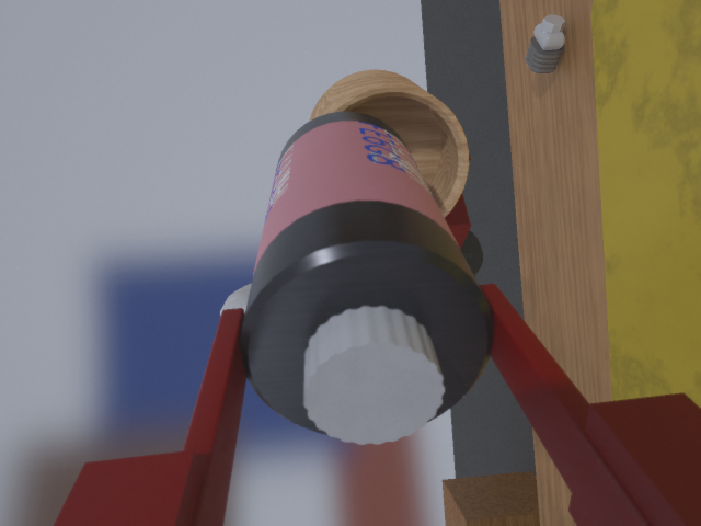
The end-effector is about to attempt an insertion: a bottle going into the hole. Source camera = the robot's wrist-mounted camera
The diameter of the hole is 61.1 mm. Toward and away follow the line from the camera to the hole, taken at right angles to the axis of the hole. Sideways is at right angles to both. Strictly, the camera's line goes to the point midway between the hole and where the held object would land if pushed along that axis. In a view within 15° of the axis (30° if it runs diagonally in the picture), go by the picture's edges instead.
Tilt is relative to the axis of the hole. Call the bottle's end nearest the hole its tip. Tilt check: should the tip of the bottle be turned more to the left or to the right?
left

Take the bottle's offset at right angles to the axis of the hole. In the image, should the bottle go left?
No
